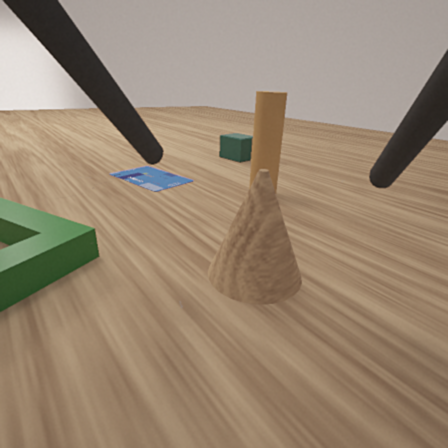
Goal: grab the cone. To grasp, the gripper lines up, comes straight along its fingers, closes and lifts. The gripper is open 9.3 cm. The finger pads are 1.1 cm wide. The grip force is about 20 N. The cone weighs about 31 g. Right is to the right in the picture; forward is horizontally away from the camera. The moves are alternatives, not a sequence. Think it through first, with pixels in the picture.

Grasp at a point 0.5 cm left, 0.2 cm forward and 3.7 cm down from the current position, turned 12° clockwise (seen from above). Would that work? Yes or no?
Open fingertips: (168, 217) and (337, 261)
Their height above the table: 3.0 cm
Way in: clear.
The fingers overlap it by 0.3 cm from their tips.
They only catch its edge, so the first finger pushes it aside.
Answer: No

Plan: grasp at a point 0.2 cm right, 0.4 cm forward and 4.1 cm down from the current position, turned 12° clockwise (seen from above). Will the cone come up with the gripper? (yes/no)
Open fingertips: (180, 221) and (348, 265)
Their height above the table: 2.6 cm
Way in: clear.
The fingers overlap it by 0.9 cm from their tips.
They meet a corner or a slope.
That's too steep for friction to hold.
Answer: no

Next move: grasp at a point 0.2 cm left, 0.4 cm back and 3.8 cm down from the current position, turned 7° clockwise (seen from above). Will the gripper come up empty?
Open fingertips: (167, 225) and (349, 265)
Their height above the table: 2.9 cm
Way in: clear.
Between the pads: nothing. They close 0.1 cm short of it.
Answer: Yes.

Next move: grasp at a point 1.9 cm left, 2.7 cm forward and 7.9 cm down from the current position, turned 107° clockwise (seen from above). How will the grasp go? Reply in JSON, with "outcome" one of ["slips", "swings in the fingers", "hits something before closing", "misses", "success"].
Open fingertips: (165, 317) and (247, 246)
Their height above the table: -1.2 cm
Way in: a finger hits the table at (125, 288).
Answer: {"outcome": "hits something before closing"}
